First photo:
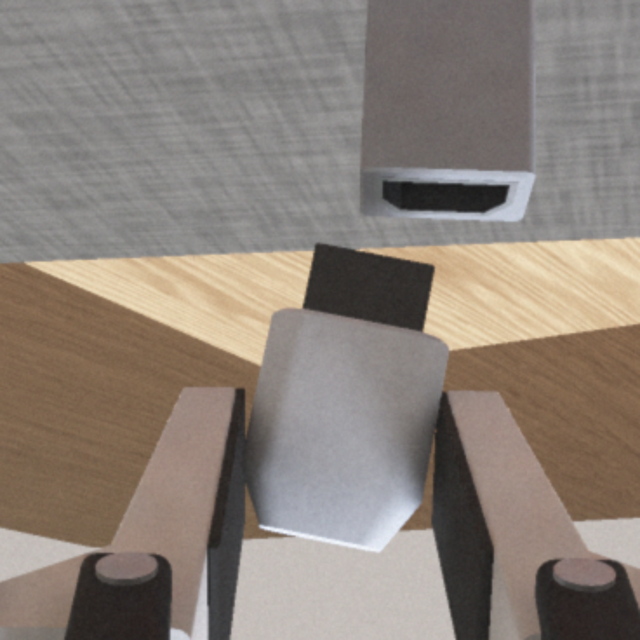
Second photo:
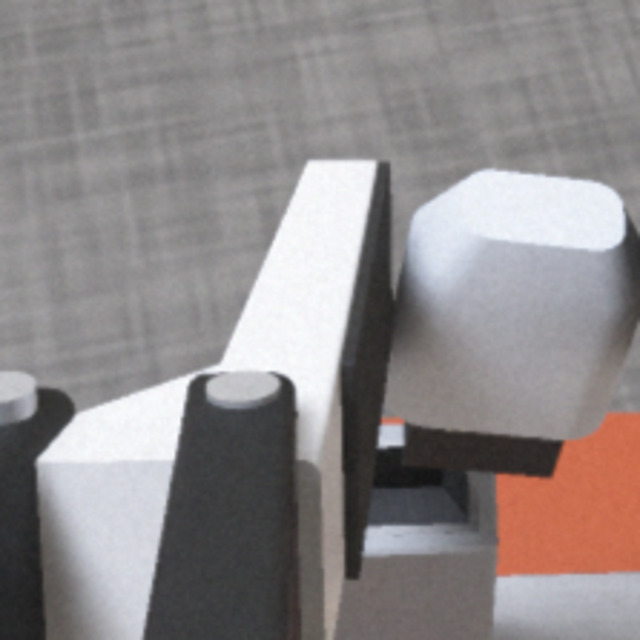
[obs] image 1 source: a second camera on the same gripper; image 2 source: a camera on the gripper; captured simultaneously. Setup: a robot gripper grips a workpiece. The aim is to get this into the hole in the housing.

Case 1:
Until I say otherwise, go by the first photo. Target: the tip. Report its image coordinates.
[374, 261]

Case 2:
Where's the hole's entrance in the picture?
[444, 197]

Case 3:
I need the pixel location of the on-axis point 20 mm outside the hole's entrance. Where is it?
[440, 360]

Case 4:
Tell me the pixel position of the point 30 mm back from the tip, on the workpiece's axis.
[324, 518]

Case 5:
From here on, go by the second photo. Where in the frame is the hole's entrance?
[391, 485]

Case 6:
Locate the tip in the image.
[477, 438]

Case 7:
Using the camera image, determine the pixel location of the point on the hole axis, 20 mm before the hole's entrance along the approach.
[390, 374]

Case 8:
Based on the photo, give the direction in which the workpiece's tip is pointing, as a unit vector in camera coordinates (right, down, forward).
[-0.19, 0.74, 0.64]

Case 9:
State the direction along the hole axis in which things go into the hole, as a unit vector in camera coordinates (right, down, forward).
[-0.05, 0.69, 0.73]

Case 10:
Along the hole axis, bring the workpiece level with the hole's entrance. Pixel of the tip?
[475, 483]

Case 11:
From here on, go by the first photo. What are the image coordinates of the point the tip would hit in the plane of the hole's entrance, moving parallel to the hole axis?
[377, 194]

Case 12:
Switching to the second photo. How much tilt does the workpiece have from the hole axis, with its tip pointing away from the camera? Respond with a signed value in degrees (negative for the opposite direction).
-6

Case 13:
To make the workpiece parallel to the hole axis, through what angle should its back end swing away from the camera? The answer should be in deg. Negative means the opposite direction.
-6

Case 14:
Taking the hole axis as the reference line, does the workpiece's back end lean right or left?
right

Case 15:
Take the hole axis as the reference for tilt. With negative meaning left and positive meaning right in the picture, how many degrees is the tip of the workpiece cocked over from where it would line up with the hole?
-8°

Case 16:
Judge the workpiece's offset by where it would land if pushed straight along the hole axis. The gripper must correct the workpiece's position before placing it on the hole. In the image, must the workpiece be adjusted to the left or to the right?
To the left

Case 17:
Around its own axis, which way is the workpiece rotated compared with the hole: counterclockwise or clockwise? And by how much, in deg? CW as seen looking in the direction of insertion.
clockwise, 2 degrees

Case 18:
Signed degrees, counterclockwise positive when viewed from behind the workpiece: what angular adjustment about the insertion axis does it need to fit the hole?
+2
